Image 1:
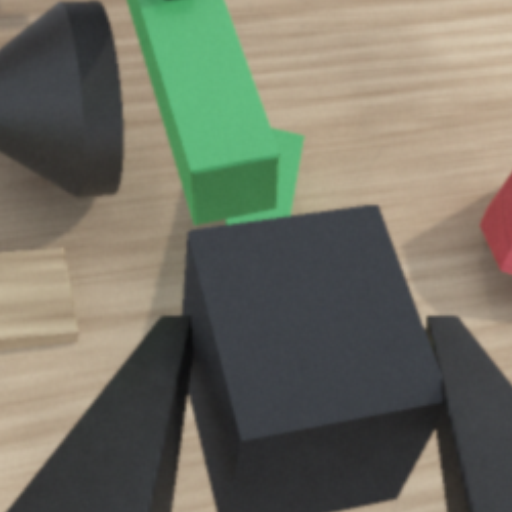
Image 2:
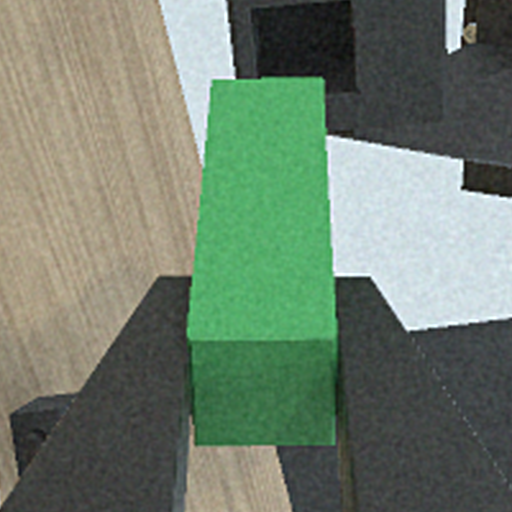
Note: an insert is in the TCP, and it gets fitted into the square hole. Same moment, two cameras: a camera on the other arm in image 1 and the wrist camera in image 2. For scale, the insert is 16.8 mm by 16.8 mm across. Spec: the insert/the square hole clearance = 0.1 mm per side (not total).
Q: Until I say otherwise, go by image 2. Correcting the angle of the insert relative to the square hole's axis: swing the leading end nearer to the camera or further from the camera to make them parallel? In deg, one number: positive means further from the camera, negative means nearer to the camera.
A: +1
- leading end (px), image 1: (236, 192)
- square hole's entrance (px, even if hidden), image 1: (273, 296)
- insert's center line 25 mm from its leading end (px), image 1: (204, 95)
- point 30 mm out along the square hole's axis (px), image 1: (233, 161)
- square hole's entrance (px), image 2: (304, 51)
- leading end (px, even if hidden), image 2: (268, 126)
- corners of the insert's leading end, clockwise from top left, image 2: (214, 80), (319, 79), (319, 170), (218, 171)
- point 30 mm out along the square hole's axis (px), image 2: (309, 132)
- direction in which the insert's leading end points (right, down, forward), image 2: [0.01, -0.57, 0.82]
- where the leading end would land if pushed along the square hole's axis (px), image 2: (267, 52)
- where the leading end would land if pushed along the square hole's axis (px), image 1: (272, 315)
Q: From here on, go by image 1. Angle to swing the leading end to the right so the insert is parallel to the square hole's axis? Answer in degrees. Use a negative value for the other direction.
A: -2
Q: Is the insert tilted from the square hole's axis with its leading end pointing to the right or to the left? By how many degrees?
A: 2° right
